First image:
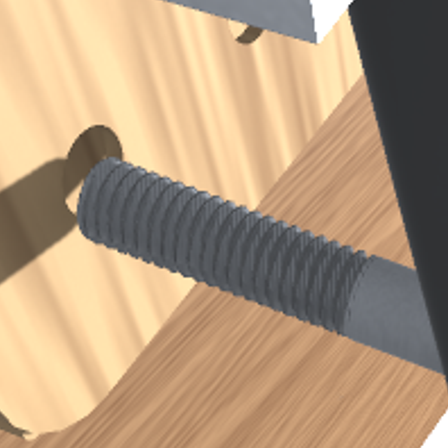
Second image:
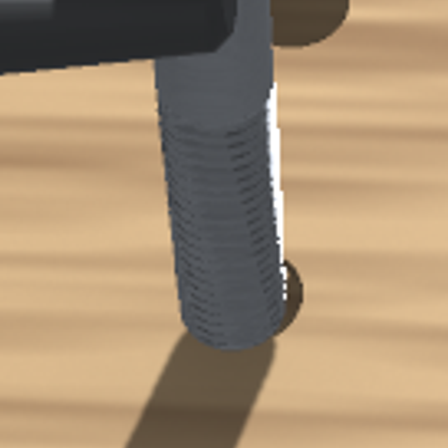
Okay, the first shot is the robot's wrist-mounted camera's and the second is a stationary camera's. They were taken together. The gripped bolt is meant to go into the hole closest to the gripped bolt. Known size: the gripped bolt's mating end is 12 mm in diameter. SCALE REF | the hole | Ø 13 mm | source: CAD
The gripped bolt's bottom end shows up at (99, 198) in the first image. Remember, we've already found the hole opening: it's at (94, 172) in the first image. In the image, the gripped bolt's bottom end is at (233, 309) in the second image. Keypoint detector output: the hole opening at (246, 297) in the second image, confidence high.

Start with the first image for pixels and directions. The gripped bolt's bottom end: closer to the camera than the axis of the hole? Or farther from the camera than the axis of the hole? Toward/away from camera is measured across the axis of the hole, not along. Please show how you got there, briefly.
The first image: leading end at (99, 198), hole at (94, 172)
The second image: leading end at (233, 309), hole at (246, 297)
Let g be the gap along the axis, d the offset away from the first image's camera, and s the offset downward in the first image
s ≈ 3.1 mm
In the first image it looks 1.5 mm out along the axis: 0.81 g + 0.58 d - 0.01 s = 1.5
In the second image it looks -1.9 mm across the axis (right is positive): 0.96 d + 0.27 s = -1.9
Solving: g = 3.9 mm, d = -2.9 mm
So: closer
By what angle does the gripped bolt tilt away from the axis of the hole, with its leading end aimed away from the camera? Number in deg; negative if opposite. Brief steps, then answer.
Leading end at (99, 198)
30 mm back along its center line: (299, 273)
If it were straight, that would be at (290, 264)
The difference has a component of 13.3 px farther from the camera
At about 3.45 px/mm, that's 13.3 / 3.45 = 3.9 mm
Its rear end leans asin(3.9 / 30) = 7° that way, so its leading end points closer to the camera
So: -7
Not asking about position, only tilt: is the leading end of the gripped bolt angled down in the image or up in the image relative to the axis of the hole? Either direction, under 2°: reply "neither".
neither
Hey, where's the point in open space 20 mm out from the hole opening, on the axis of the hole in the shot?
(217, 214)
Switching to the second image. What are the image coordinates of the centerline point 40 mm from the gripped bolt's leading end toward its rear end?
(214, 78)
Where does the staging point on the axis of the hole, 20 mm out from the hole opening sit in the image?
(215, 197)
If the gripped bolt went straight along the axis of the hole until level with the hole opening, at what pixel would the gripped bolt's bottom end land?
(239, 328)
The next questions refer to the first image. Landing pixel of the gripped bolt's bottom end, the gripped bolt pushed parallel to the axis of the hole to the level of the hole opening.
(75, 190)
